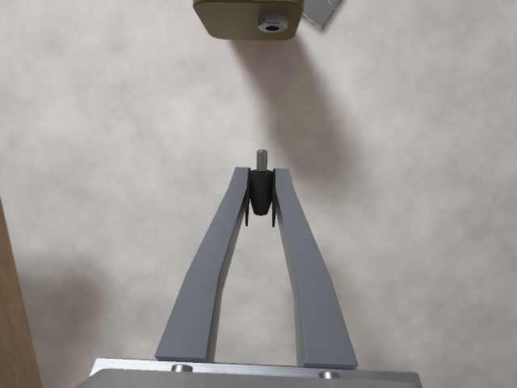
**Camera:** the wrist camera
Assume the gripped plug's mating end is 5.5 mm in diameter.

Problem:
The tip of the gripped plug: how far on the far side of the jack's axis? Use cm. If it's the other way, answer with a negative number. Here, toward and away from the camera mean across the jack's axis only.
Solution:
0.16

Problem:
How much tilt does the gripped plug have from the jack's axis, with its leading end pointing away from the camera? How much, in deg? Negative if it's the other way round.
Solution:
-3

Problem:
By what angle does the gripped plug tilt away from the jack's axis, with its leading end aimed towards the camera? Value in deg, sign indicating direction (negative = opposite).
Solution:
3
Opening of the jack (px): (272, 28)
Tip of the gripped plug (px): (262, 150)
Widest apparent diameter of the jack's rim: 14 px
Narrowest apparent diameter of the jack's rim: 5 px
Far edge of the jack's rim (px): (272, 30)
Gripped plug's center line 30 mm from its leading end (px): (260, 206)
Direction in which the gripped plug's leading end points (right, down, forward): [0.01, -0.95, -0.31]
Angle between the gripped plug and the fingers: 62 deg
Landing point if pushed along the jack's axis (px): (266, 29)
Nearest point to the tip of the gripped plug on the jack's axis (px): (267, 150)
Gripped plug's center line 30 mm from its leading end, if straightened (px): (260, 207)
